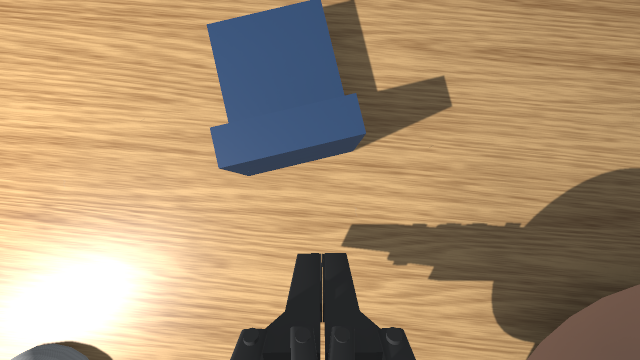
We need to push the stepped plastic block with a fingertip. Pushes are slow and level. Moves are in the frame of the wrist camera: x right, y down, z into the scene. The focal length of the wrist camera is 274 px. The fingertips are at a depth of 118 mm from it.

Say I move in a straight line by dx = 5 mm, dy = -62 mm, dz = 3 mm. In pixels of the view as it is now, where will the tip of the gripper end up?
(334, 119)

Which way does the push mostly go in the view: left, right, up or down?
up

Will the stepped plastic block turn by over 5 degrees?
Yes.
